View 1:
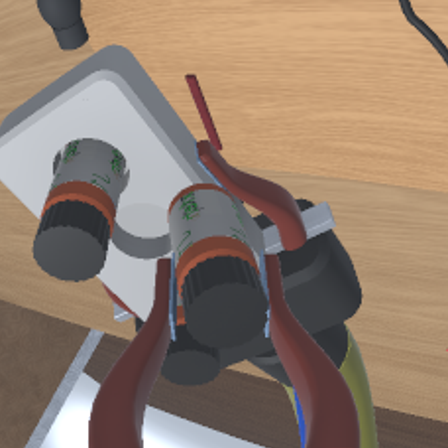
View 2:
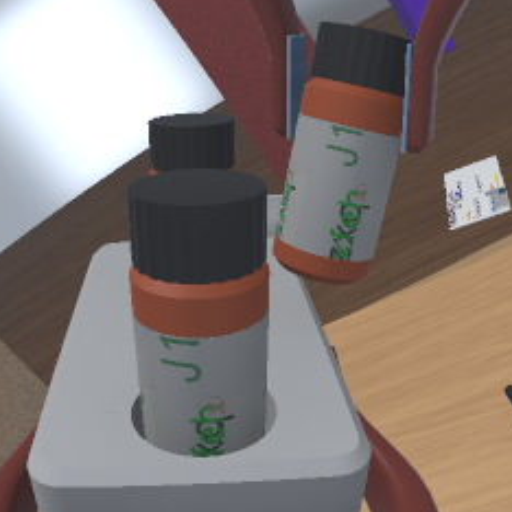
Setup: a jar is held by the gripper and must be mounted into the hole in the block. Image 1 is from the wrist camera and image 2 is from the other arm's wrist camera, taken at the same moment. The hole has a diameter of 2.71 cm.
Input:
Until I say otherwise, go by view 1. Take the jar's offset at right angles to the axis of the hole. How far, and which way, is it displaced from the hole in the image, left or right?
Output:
19.5 mm right
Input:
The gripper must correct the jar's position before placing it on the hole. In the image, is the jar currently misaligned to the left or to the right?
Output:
To the right
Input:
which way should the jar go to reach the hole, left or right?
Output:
left
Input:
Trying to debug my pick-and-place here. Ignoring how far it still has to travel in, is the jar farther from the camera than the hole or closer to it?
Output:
Closer
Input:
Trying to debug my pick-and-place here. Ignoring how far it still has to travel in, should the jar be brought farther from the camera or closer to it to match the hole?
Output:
Farther
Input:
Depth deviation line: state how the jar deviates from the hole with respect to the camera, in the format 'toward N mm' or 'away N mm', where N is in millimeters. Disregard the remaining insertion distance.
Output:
toward 20.5 mm
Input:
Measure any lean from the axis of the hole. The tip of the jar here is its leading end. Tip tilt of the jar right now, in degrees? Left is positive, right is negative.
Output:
+6°
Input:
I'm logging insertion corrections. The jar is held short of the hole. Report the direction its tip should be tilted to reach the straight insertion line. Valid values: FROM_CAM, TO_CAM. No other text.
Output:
TO_CAM
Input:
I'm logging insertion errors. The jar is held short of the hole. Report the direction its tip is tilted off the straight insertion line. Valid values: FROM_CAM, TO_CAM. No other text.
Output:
FROM_CAM
